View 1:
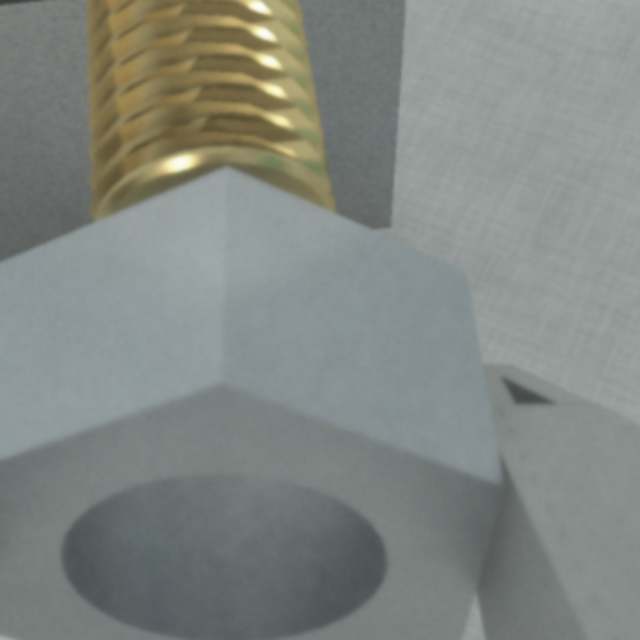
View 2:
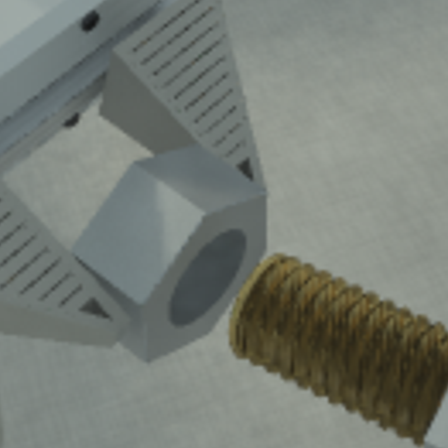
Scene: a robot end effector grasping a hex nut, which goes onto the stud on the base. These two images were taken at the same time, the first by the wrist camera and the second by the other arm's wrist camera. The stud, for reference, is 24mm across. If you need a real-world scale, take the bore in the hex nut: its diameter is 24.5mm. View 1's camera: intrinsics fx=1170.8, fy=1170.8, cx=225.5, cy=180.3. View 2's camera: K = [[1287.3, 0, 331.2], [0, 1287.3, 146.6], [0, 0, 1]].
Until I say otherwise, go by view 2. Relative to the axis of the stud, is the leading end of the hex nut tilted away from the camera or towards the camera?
Away
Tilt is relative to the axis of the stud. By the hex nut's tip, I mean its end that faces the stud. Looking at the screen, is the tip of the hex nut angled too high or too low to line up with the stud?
Too low
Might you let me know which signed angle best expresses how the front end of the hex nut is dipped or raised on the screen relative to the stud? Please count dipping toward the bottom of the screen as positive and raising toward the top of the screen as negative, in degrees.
+10°
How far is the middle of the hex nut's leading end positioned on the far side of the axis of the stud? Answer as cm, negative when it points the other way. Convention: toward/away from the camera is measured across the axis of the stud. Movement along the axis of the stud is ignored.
-0.05
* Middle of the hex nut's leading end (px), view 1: (228, 352)
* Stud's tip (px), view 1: (216, 235)
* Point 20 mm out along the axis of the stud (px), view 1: (236, 426)
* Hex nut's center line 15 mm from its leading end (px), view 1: (225, 502)
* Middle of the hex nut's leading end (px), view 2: (208, 277)
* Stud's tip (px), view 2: (259, 303)
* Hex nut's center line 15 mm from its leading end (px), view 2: (156, 240)
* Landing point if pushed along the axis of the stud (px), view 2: (259, 301)
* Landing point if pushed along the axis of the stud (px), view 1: (216, 231)
